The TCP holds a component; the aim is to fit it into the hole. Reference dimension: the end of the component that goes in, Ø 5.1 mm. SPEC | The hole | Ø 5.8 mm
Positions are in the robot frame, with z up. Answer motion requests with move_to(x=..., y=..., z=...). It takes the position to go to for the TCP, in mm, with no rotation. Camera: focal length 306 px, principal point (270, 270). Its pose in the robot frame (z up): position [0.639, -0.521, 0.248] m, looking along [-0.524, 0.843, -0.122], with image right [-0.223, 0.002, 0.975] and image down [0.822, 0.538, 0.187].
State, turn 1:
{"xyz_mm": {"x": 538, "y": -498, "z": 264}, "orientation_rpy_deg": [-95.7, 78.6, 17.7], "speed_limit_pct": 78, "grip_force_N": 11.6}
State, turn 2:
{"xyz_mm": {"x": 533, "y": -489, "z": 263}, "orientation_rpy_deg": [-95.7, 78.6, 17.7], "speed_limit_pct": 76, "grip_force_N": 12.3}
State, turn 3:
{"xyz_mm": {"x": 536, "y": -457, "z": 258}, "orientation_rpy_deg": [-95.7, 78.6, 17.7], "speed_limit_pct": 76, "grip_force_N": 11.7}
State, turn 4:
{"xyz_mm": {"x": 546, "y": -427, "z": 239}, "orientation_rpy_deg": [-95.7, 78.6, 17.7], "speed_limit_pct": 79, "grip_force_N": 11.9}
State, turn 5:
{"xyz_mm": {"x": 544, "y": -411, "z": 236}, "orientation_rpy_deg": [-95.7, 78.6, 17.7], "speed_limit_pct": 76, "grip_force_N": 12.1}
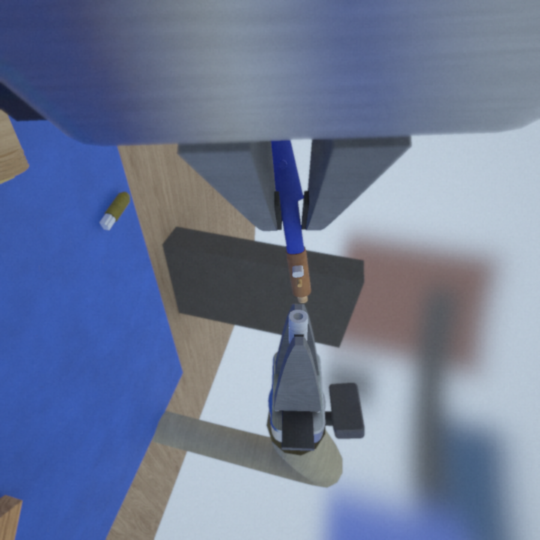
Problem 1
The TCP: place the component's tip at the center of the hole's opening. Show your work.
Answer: Now at {"x": 544, "y": -411, "z": 236}
Move by {"x": 3, "y": 16, "z": -1}
x: 544 + 3 = 547
y: -411 + 16 = -395
z: 236 - 1 = 235
Final answer: move_to(x=547, y=-395, z=235)
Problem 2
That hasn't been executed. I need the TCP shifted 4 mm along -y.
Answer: move_to(x=544, y=-415, z=236)
